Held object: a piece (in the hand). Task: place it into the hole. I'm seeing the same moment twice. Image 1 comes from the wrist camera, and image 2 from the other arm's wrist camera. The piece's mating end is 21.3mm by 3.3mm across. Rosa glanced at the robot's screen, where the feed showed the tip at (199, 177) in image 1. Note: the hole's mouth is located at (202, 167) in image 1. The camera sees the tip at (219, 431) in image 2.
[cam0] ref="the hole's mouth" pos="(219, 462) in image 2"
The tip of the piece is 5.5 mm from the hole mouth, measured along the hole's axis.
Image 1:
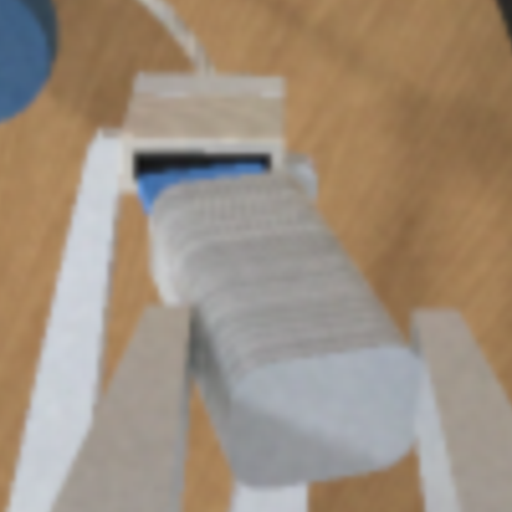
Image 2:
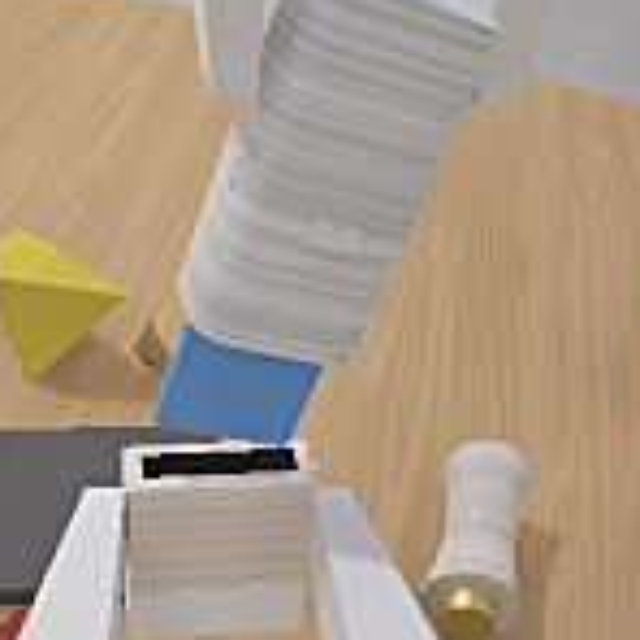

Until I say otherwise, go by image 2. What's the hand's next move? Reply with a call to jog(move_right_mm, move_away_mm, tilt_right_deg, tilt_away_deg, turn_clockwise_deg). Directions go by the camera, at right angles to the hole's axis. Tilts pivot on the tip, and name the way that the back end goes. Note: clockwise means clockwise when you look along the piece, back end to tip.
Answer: jog(0.3, -0.6, -16, -2, 1)
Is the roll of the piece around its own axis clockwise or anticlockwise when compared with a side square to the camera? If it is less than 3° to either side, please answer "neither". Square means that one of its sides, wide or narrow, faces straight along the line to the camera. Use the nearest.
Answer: anticlockwise
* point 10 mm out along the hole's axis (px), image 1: (199, 192)
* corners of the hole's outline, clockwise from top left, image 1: (133, 150), (271, 154), (270, 184), (134, 181)
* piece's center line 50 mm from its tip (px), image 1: (280, 332)
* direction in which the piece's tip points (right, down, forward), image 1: [-0.30, -0.44, 0.85]
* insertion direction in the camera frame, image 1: [-0.02, -0.44, 0.90]
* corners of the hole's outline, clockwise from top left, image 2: (140, 454), (292, 447), (299, 470), (143, 478)
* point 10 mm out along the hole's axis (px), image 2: (222, 408)
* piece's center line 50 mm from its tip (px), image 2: (341, 128)
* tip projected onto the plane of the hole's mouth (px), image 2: (217, 460)
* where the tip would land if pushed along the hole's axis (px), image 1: (200, 164)
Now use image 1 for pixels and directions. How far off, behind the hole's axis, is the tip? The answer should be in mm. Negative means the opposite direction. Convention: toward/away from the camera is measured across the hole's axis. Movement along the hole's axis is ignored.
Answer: -0.6
